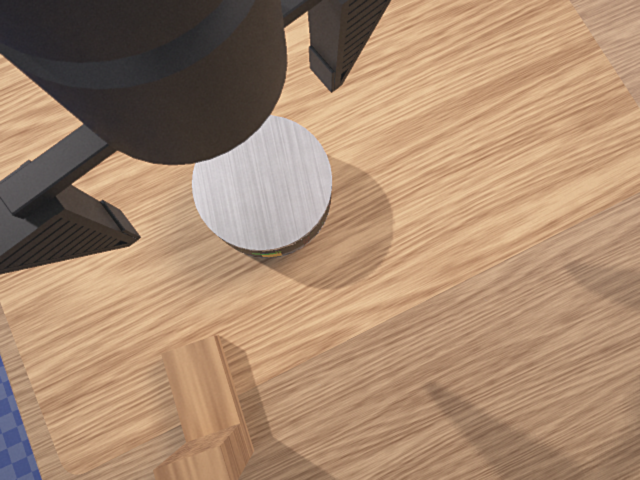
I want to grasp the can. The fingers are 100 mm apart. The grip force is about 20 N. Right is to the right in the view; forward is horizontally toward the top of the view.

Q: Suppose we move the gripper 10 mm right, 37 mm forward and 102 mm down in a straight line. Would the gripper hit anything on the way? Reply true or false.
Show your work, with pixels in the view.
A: Path of the gripper's tip: (228, 150) to (275, 151)
Height above the table: 124 mm to 23 mm
After 97 mm, a finger hits the can at (212, 211).
Answer: true
